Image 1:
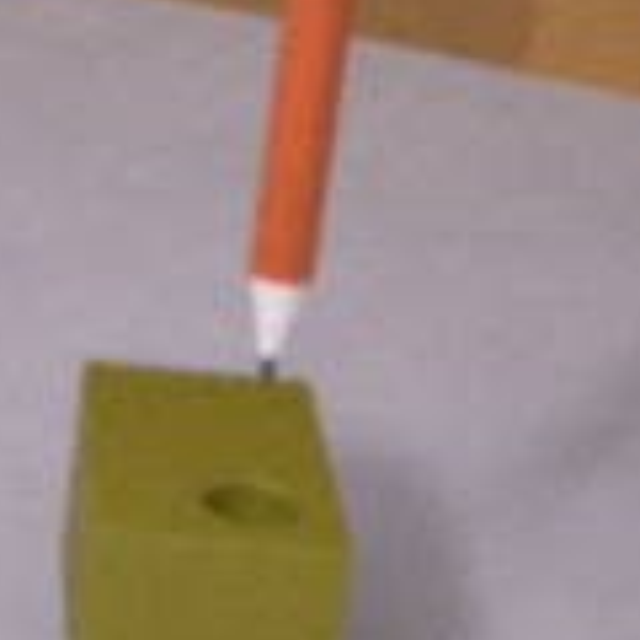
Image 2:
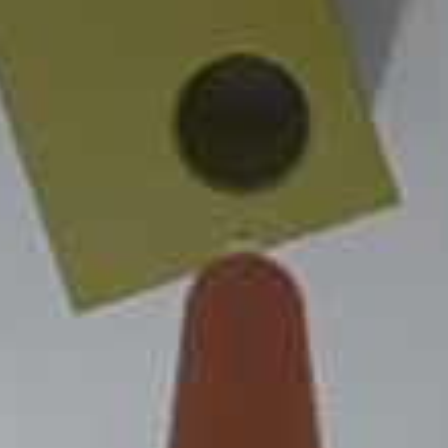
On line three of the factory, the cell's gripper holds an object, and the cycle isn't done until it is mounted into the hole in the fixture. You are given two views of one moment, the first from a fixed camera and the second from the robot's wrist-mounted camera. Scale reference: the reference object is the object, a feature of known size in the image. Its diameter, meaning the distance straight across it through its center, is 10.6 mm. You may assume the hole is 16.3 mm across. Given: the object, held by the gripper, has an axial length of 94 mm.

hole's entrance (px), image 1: (253, 501)
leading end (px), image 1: (265, 381)
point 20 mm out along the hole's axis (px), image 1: (269, 391)
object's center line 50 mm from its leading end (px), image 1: (307, 85)
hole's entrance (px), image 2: (242, 122)
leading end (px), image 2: (244, 237)
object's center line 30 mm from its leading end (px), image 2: (244, 373)
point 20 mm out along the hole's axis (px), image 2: (242, 171)
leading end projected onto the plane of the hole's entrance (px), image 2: (244, 168)
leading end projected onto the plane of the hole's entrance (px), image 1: (246, 515)
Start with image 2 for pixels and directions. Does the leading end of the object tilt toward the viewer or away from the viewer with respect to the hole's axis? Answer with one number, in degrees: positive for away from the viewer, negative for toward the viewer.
0.0
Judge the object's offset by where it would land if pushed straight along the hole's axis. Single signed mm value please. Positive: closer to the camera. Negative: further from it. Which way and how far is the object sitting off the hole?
-5.5
